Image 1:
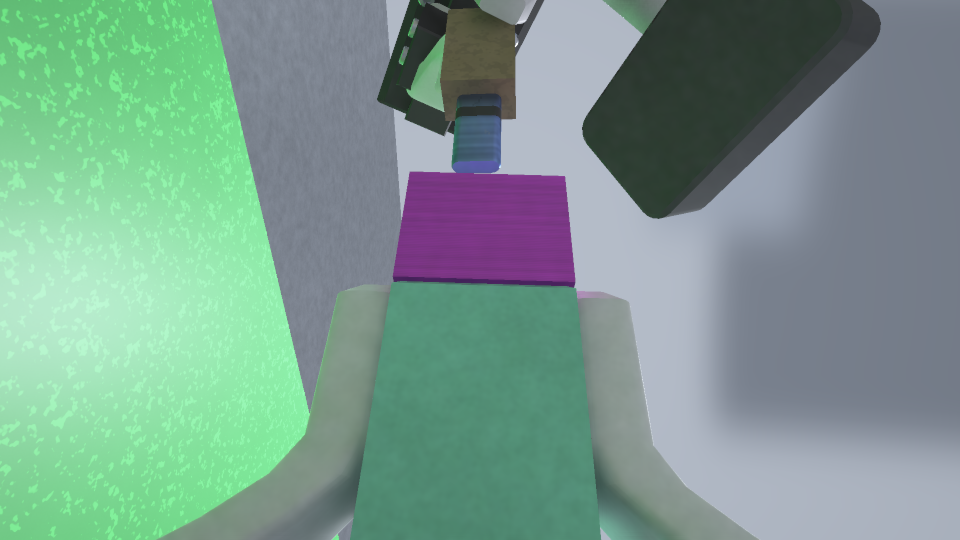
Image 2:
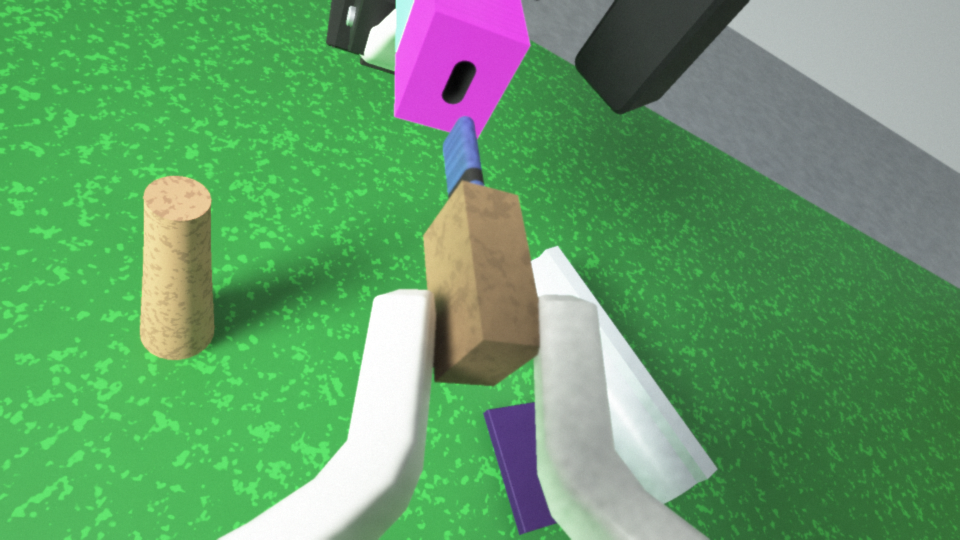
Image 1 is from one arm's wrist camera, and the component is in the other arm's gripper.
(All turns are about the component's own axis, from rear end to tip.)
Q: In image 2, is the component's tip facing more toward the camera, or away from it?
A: Away
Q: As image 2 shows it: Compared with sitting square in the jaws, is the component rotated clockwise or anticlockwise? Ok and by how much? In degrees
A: Clockwise, 27.9°
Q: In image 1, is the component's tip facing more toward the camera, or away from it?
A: Toward
